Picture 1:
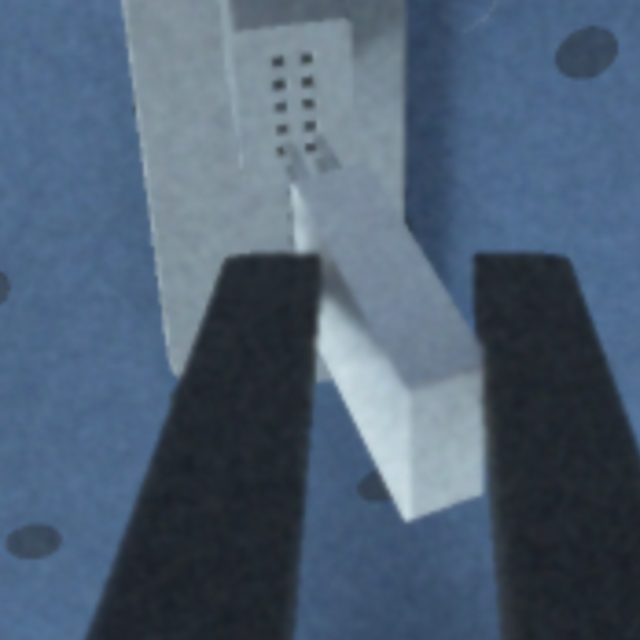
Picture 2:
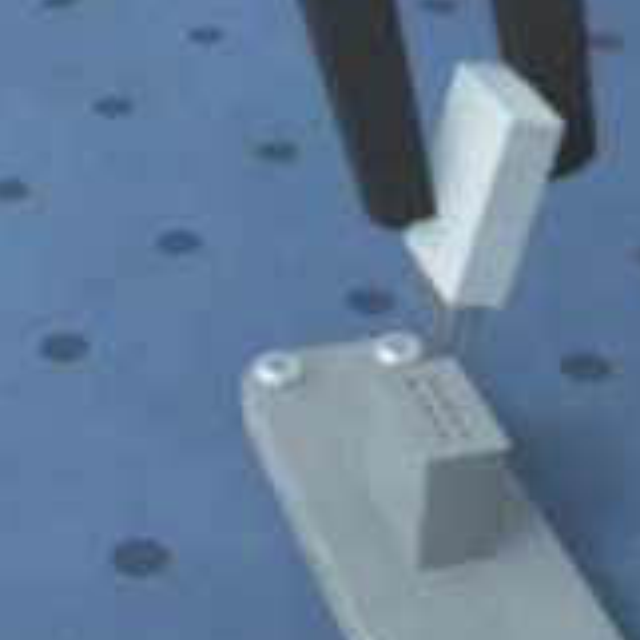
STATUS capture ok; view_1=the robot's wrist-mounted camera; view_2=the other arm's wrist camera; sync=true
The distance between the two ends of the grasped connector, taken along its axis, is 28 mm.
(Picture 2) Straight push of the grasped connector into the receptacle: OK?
Not yet. Swing the grasped connector's rear end 10° left and 5° closer to the camera, pivoting on its leading end. Move the grasped connector 1 mm right. Then slide it straight in.
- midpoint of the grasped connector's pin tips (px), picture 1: (305, 189)
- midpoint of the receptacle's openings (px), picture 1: (296, 106)
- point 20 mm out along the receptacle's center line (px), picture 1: (331, 263)
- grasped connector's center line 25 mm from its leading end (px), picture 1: (427, 409)
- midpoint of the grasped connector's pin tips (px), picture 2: (438, 320)
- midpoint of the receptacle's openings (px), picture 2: (439, 407)
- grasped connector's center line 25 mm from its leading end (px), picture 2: (501, 121)
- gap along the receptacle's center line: 12 mm
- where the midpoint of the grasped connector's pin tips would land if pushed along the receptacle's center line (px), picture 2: (429, 404)
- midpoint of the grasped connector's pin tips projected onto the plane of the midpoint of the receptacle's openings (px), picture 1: (285, 100)
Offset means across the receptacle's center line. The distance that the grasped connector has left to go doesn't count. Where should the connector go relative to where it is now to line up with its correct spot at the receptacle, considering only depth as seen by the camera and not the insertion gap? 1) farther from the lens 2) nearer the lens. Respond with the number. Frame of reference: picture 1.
1
